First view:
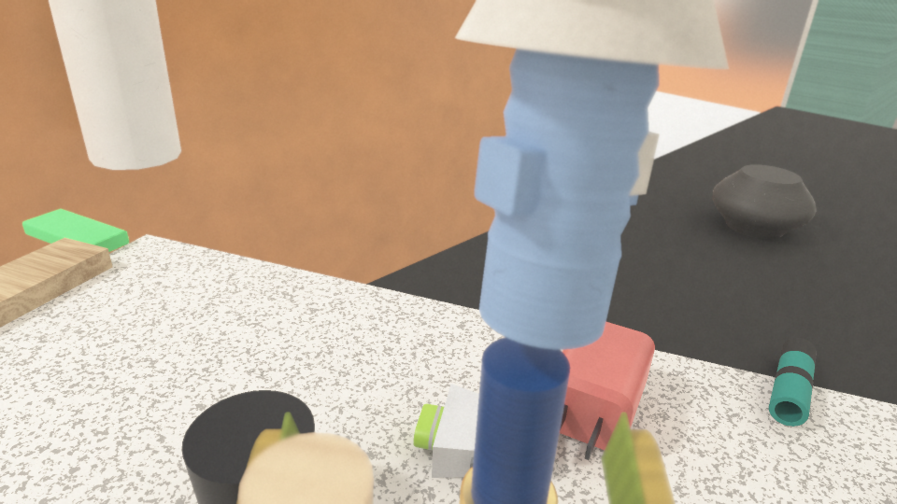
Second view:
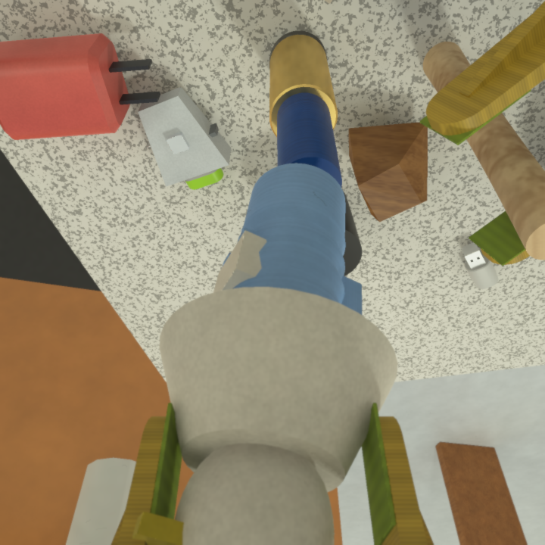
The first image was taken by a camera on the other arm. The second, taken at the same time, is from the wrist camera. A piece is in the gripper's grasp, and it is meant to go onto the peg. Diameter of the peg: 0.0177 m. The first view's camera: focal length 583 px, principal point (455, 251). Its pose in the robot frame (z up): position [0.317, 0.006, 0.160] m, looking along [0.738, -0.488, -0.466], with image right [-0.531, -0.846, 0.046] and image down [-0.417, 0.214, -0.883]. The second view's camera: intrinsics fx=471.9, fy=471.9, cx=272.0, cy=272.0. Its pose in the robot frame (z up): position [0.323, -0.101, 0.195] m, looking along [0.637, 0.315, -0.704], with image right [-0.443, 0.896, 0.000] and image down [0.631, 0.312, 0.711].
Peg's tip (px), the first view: (525, 362)
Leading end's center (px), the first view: (540, 317)
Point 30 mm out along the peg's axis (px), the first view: (543, 227)
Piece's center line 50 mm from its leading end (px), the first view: (586, 52)
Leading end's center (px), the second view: (297, 203)
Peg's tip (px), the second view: (309, 185)
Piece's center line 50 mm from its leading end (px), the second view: (275, 366)
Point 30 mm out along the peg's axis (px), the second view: (317, 260)
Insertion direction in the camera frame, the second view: [0.00, -0.71, 0.70]
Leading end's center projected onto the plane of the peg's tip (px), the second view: (296, 183)
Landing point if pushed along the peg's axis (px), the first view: (535, 353)

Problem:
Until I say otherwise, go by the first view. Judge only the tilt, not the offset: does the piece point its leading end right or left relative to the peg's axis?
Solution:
Left

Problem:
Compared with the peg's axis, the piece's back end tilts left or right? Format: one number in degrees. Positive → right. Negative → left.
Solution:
2

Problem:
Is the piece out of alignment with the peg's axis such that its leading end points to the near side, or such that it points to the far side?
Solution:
Near side

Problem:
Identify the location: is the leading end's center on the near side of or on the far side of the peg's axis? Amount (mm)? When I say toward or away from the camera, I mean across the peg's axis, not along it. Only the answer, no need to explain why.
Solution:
Far side, 3.3 mm

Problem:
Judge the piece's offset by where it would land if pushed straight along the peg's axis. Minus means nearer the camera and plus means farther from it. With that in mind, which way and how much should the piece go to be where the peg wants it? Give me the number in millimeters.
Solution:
-3.3 mm
